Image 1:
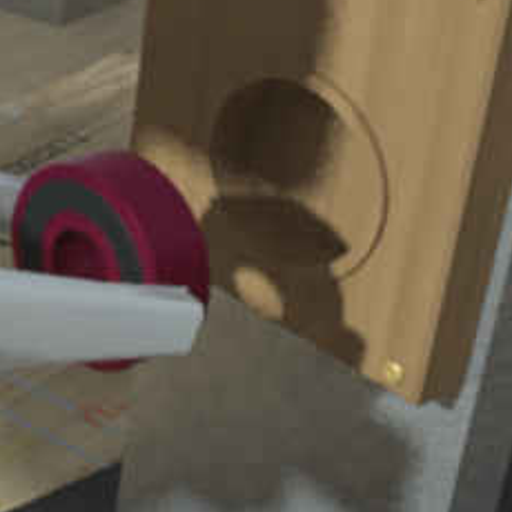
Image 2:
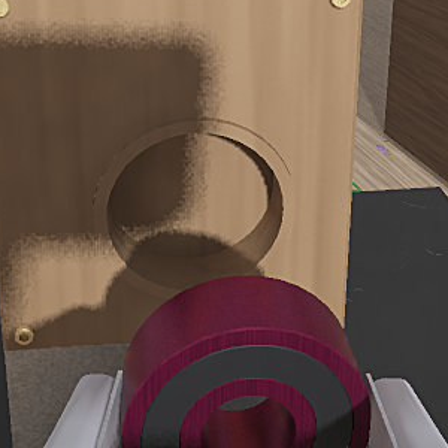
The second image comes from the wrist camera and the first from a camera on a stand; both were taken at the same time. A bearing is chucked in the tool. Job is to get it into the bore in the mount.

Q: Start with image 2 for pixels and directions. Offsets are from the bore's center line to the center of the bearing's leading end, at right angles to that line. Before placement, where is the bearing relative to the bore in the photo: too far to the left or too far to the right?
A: It's too far to the right.
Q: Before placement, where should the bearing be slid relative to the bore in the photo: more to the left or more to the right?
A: It should be slid more to the left.
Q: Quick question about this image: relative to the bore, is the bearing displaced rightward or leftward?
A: It's displaced rightward.
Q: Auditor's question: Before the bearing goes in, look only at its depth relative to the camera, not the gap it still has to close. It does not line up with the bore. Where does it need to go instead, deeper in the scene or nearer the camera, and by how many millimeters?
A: Nearer the camera, 4.0 mm
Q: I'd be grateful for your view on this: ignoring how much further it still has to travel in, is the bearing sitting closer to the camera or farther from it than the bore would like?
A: farther
